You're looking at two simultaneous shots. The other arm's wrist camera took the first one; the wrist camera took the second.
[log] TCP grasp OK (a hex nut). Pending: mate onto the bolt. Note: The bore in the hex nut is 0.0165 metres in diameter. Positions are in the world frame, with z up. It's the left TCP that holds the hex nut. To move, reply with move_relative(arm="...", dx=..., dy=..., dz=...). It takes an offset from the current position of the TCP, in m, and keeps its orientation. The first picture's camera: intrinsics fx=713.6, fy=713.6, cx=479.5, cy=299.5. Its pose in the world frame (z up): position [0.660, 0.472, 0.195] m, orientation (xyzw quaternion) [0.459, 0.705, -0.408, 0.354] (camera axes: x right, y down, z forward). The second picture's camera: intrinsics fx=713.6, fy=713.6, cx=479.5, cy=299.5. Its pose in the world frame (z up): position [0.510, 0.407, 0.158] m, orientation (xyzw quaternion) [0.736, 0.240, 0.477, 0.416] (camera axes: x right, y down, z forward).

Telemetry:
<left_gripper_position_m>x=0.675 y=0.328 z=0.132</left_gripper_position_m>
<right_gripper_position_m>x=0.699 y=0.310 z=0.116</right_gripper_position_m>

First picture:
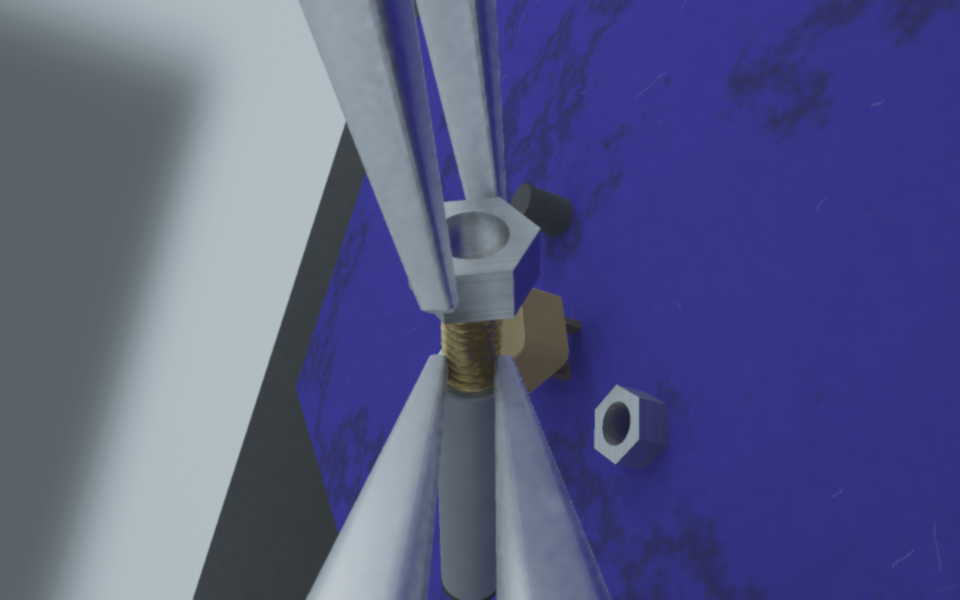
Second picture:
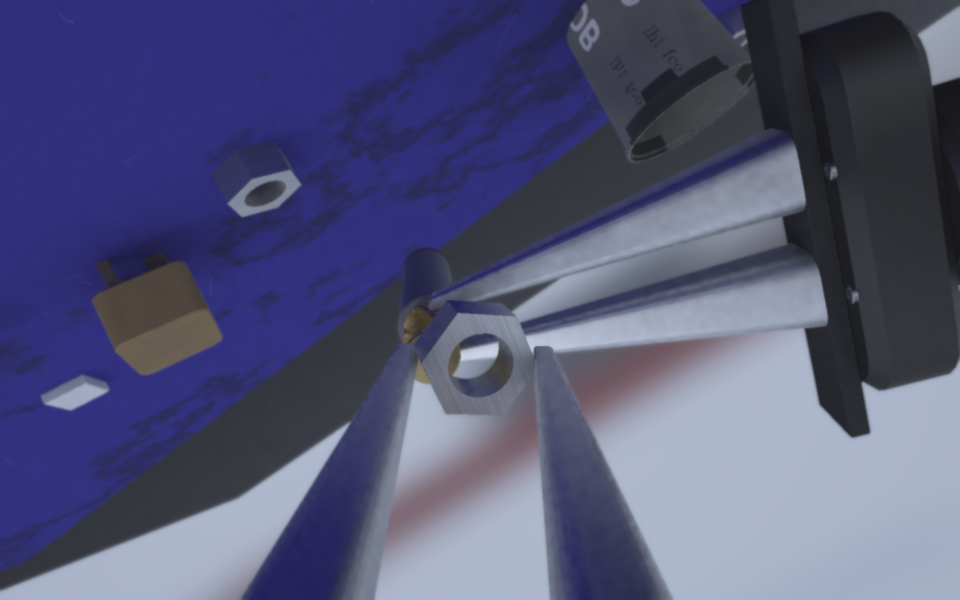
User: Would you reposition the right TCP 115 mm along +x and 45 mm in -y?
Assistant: move_relative(arm="right", dx=0.115, dy=-0.045, dz=0.000)
